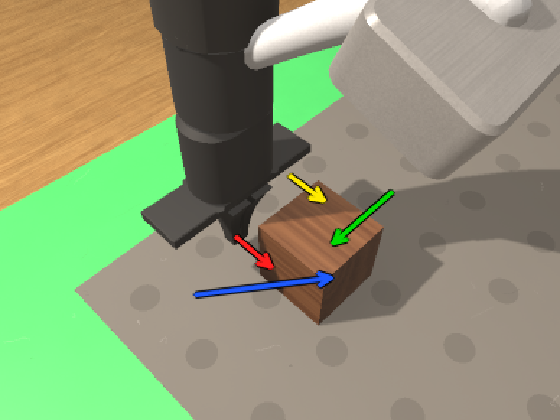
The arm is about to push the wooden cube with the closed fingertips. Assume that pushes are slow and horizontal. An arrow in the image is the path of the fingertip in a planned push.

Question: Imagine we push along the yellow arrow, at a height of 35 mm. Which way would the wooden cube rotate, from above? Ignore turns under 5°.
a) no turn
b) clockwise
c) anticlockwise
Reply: b

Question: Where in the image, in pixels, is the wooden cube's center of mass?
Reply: (318, 252)

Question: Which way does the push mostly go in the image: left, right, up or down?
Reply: right

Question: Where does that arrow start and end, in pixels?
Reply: From (290, 176) to (323, 200)
